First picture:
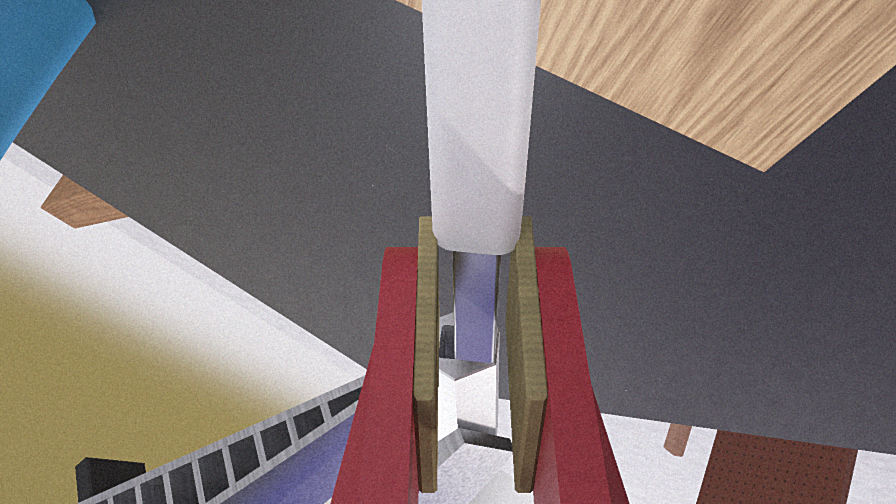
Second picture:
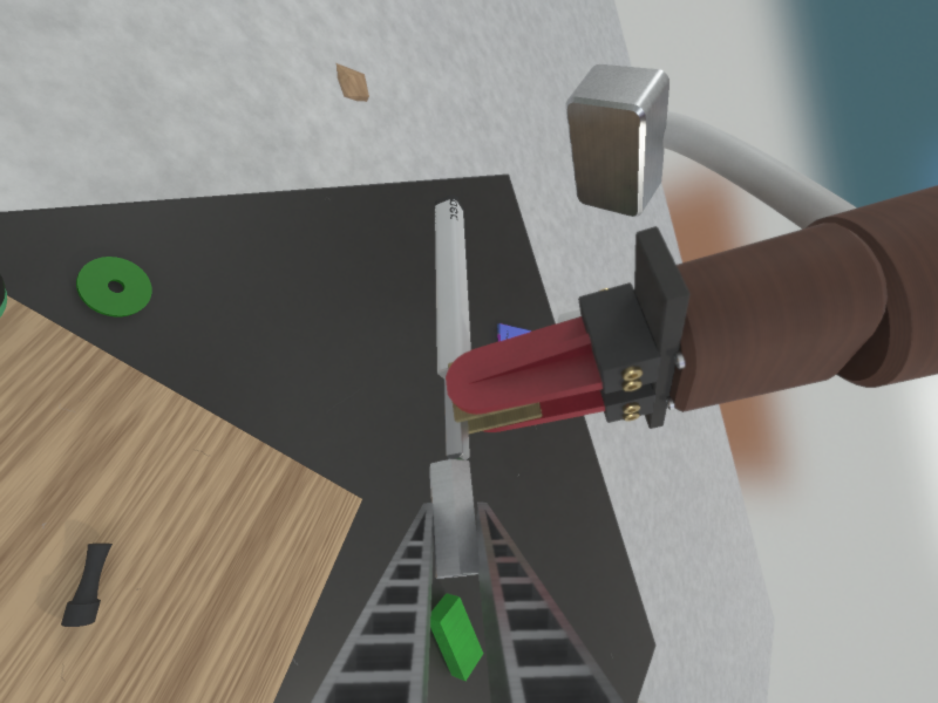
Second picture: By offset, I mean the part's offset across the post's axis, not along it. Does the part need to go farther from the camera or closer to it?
Farther from the camera, by 1.8 mm.

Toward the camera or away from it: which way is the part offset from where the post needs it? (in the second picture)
Toward

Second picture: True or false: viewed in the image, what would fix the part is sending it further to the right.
True

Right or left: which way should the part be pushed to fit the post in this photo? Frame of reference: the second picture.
It should be pushed to the right.

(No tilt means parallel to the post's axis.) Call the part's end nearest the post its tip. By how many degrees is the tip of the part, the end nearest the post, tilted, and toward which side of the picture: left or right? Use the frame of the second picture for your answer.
3.1° to the left

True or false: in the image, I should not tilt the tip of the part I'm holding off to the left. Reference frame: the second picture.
True
